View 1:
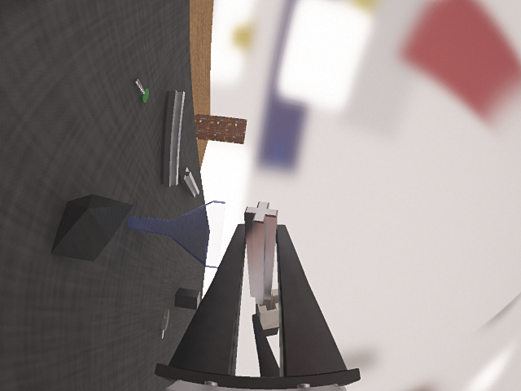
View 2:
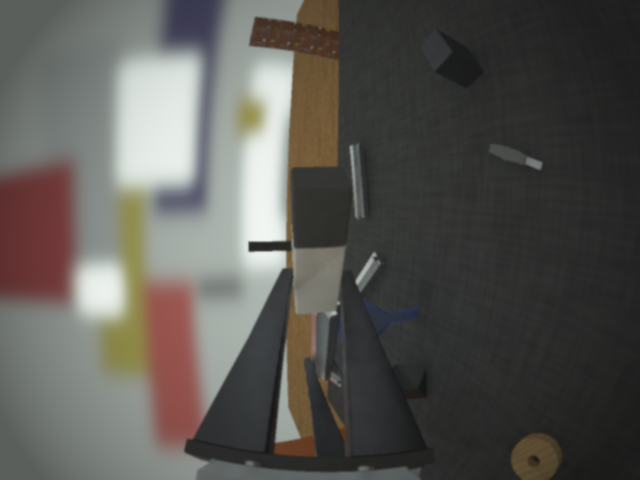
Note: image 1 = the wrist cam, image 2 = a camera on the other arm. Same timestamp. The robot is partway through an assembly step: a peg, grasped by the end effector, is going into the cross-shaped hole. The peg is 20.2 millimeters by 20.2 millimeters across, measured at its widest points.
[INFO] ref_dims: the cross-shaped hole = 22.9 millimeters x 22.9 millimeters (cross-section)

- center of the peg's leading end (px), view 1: (261, 295)
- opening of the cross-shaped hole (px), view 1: (269, 300)
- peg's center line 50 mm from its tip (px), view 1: (261, 267)
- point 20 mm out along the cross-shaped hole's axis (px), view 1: (270, 290)
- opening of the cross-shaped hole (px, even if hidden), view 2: (314, 297)
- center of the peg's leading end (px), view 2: (326, 305)
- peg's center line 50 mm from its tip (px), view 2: (324, 343)
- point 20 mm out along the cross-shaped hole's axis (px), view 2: (313, 314)
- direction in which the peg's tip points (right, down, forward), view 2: [0.01, -0.78, -0.62]
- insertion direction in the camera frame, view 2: [0.03, -0.76, -0.65]
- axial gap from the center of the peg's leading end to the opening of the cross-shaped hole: 12 mm
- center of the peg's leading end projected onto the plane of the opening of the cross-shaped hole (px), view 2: (327, 295)
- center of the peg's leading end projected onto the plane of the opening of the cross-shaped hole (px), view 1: (260, 301)

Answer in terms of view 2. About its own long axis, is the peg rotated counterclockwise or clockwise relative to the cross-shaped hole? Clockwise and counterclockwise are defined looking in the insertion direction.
clockwise

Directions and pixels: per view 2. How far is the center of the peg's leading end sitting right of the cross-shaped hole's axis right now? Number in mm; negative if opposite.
9

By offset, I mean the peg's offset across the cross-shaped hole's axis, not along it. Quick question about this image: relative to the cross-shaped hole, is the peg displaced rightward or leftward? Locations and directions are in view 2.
It's displaced rightward.

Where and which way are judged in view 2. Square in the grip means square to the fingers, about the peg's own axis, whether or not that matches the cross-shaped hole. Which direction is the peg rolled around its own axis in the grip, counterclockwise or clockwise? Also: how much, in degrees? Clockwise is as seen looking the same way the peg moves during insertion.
clockwise, 9.4°

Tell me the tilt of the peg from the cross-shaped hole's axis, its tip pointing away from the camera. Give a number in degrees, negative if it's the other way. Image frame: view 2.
1.8

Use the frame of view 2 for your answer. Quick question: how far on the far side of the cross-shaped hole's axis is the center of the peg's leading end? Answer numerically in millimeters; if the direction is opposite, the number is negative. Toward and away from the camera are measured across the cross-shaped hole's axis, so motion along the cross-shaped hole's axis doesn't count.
3

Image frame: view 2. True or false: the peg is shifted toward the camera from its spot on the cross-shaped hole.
False

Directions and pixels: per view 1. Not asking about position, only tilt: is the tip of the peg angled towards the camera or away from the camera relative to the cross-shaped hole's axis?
away
